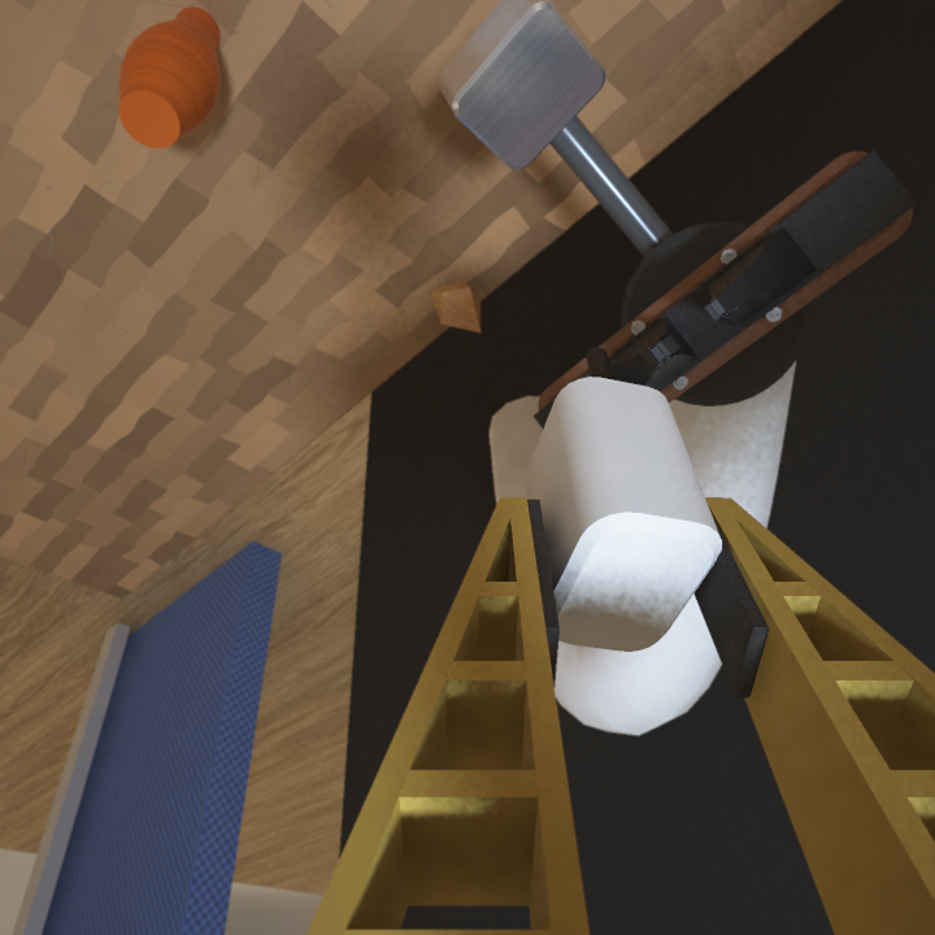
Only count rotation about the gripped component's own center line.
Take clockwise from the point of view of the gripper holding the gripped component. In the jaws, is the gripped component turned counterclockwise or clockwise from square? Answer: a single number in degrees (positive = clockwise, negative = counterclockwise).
14

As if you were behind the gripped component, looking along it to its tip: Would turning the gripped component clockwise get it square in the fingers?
no

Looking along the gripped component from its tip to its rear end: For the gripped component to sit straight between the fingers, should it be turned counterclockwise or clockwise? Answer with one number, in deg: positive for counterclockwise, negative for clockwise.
-14

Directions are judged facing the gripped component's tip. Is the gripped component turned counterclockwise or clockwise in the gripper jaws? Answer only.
counterclockwise
